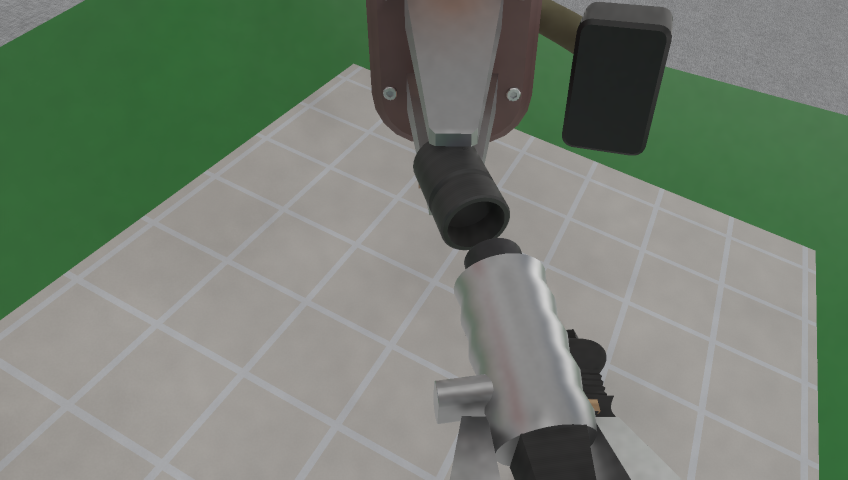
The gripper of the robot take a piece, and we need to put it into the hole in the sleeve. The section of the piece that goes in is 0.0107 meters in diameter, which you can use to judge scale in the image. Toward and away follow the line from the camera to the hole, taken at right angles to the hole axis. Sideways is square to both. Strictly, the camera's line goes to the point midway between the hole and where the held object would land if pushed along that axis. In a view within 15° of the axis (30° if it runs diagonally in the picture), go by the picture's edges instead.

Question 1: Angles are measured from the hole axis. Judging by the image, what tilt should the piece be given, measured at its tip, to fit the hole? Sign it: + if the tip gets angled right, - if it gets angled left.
-8.6°
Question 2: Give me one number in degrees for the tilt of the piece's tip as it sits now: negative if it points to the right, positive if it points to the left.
-8.6°
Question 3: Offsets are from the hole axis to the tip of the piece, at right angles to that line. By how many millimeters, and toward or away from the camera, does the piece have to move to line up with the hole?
4 mm away from the camera.
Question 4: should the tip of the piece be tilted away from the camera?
yes
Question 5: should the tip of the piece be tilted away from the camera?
yes
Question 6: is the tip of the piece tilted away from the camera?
no
